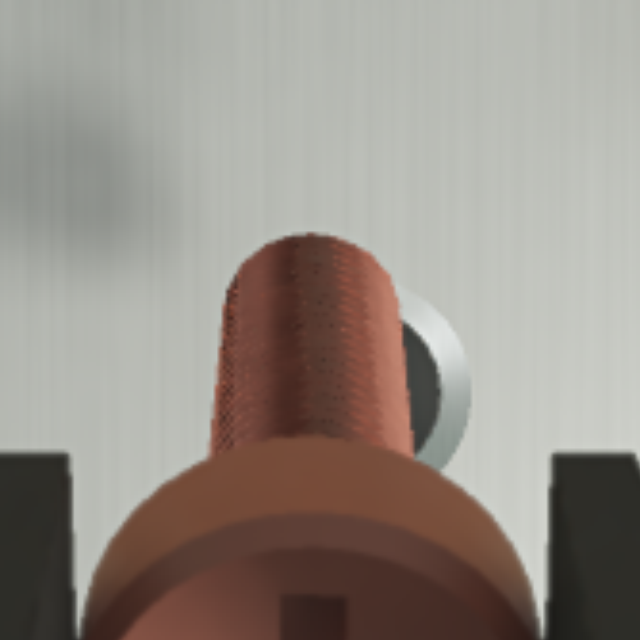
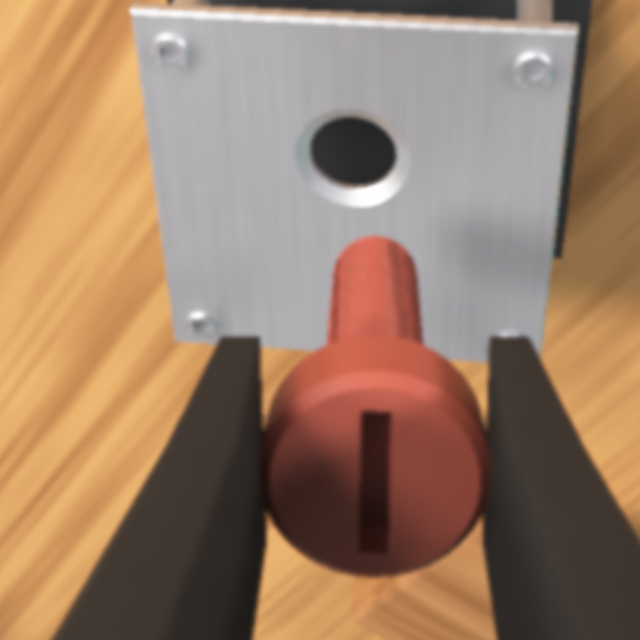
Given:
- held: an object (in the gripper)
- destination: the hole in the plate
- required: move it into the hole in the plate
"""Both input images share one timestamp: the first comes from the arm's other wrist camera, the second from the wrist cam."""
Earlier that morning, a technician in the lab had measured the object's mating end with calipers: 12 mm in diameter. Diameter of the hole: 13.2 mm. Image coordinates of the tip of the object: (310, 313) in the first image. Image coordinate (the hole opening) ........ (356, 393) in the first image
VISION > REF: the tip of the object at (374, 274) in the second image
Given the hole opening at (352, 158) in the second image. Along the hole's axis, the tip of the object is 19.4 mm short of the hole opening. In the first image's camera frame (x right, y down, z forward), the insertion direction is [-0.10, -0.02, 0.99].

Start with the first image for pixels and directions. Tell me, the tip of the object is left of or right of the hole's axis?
left
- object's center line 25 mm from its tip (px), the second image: (374, 343)

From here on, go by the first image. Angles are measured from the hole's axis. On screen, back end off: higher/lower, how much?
Lower, 19.6°

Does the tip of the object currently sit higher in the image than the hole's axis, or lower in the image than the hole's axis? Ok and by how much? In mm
6 mm higher

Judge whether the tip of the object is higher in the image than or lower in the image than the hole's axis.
higher
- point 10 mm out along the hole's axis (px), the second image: (344, 198)
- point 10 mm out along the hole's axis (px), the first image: (372, 397)

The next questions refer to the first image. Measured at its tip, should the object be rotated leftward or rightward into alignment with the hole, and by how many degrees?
Leftward, 5.4°
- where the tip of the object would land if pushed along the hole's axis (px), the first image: (284, 314)
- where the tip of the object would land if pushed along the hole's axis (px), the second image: (387, 193)
